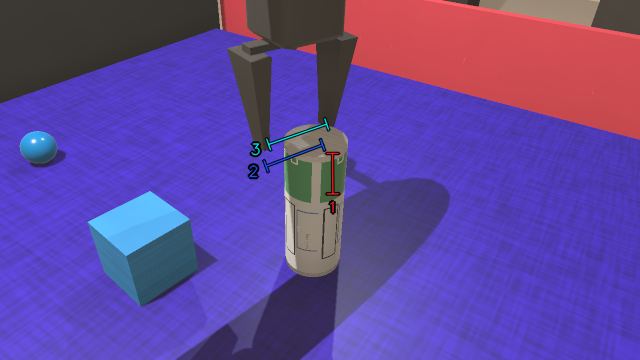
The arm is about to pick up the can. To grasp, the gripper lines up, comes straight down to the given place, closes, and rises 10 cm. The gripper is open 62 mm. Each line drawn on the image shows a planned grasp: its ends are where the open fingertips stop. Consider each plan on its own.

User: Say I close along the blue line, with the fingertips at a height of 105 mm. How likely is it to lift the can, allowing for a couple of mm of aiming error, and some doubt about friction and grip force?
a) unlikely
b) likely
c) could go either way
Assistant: a

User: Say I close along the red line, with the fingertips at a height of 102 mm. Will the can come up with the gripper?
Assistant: Yes.

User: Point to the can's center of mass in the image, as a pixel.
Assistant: [314, 203]
